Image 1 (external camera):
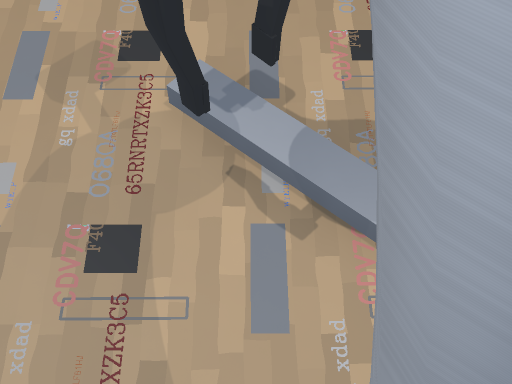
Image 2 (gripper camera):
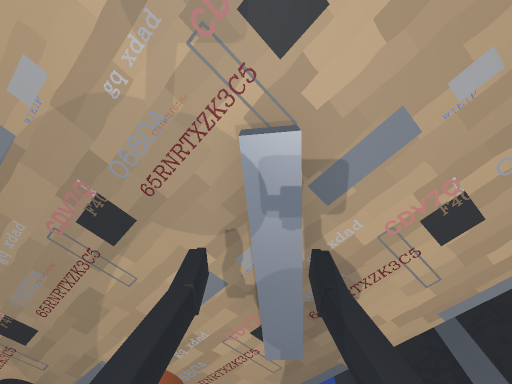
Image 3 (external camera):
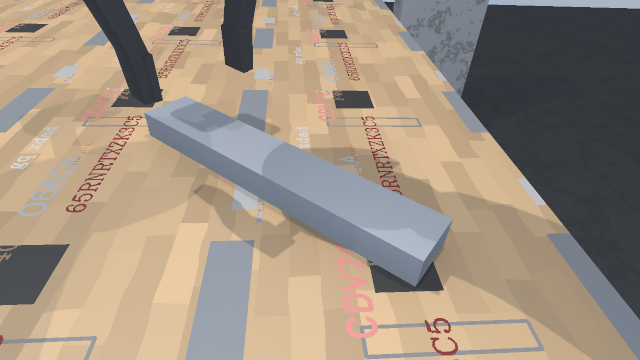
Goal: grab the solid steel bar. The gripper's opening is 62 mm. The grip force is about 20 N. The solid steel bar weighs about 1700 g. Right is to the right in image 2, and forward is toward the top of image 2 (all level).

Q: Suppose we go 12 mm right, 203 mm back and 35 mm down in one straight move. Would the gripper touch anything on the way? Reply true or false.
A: false
